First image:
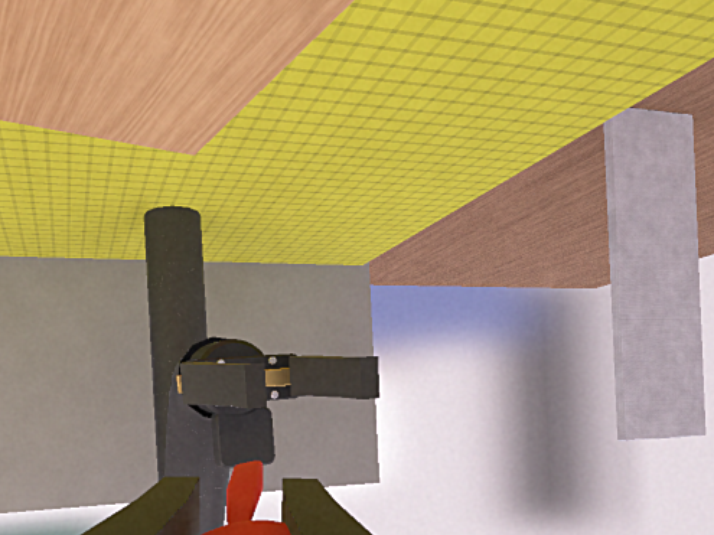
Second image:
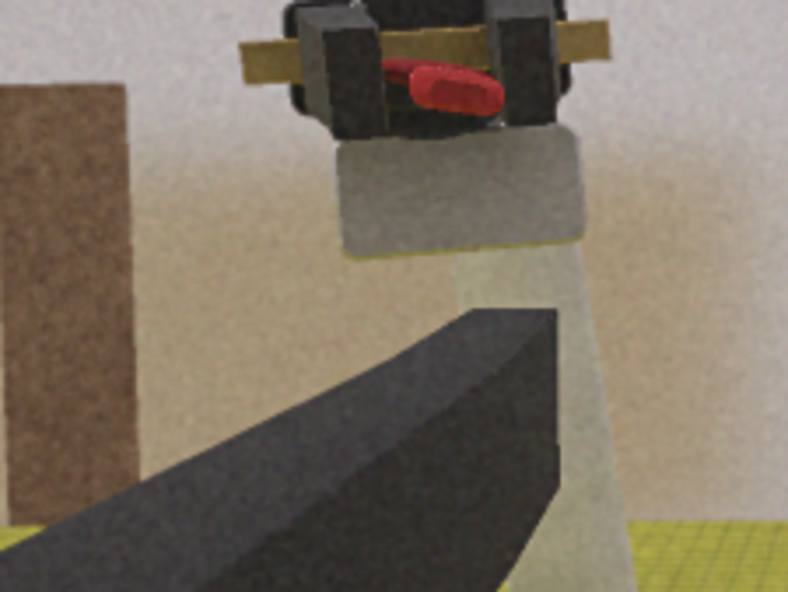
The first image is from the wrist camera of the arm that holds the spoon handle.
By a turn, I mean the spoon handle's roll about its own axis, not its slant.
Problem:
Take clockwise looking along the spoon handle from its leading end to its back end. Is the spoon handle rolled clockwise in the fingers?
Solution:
yes
